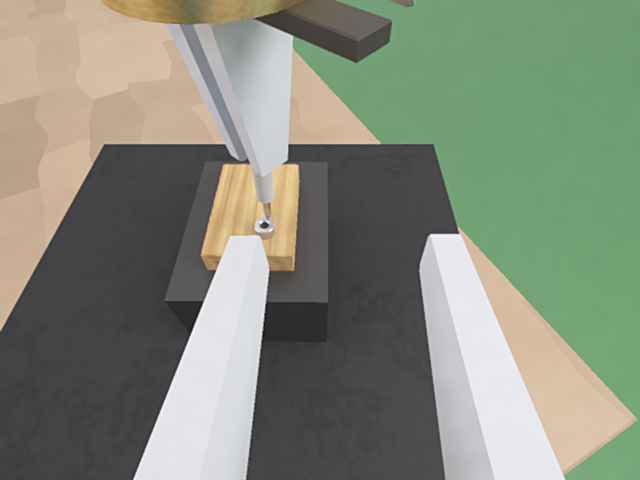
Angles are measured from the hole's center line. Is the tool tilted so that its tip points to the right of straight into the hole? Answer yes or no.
no
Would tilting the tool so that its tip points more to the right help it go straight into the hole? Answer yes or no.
yes
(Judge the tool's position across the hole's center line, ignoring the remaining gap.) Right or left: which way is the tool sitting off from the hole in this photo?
right
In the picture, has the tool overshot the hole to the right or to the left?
It has overshot to the right.
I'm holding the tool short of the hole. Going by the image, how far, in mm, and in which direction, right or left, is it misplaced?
3 mm, right
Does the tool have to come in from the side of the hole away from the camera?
Yes
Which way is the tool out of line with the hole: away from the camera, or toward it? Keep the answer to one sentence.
It is out of line away from the camera.
